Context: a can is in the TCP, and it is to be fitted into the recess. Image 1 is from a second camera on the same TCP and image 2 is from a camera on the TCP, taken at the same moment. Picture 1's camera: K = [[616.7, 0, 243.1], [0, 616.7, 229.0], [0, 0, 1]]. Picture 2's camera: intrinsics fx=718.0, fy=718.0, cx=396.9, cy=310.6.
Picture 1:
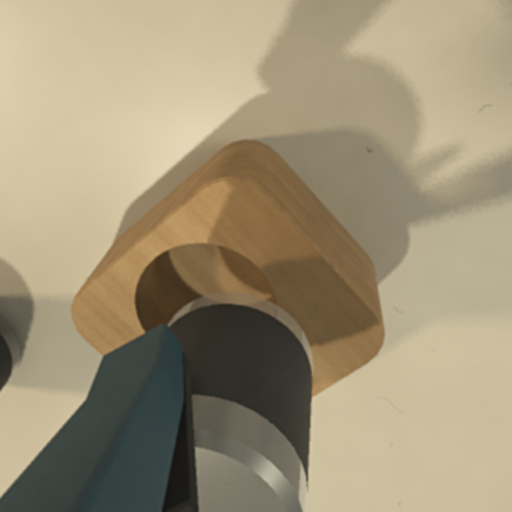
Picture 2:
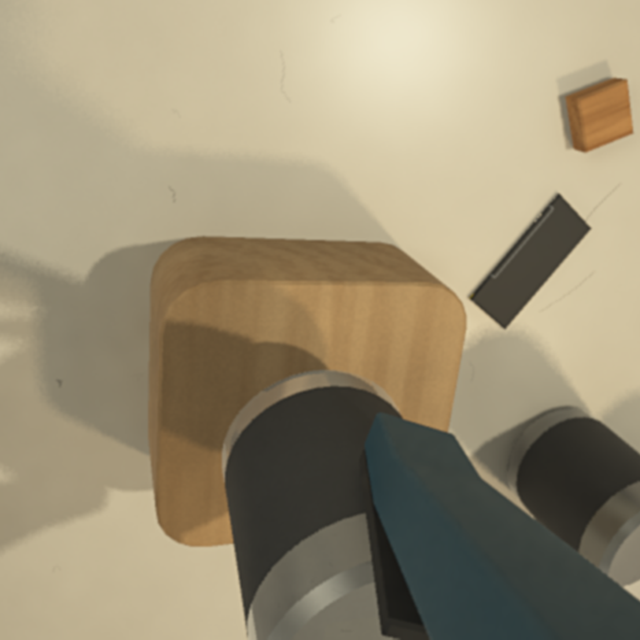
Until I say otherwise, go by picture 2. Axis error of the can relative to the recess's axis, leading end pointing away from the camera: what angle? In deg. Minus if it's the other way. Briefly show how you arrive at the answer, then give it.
If it were straight, the can would be seen about 35° from end-on
It's seen about 38° from end-on
Its rear end leans 38 - 35 = 3° away from the camera, so its leading end points towards the camera
=> -3
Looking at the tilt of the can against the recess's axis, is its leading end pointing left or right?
Right
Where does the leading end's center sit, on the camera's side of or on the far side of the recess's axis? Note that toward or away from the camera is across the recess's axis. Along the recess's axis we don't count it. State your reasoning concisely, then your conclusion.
Picture 2: leading end at (313, 444), recess at (313, 445)
Picture 1: leading end at (236, 358), recess at (205, 308)
Let g be the gap along the axis, d the offset away from picture 2's camera, and s the offset to the right in picture 2
s ≈ 0.1 mm
In picture 2 it looks -0.2 mm out along the axis: 0.58 g + 0.82 d = -0.2
In picture 1 it looks 11.7 mm across the axis (right is positive): -1.0 d - 0.06 s = 11.7
Solving: g = 16.2 mm, d = -11.7 mm
=> Camera's side
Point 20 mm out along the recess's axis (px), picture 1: (191, 350)
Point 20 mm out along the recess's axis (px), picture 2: (336, 493)
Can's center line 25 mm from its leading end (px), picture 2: (340, 522)
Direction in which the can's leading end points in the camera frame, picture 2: [-0.30, -0.42, 0.85]
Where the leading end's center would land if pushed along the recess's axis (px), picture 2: (296, 408)
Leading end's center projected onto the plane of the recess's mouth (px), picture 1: (243, 324)
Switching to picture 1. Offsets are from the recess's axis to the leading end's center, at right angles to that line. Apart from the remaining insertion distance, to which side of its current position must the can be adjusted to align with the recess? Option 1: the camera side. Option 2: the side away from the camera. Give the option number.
1
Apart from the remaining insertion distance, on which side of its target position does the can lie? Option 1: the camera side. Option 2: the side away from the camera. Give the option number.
2
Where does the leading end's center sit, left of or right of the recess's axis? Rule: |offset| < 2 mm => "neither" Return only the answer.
Right
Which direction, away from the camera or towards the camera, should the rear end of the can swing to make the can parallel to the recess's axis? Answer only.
Away
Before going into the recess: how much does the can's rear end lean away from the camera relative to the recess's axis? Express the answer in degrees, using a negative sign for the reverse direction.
-4
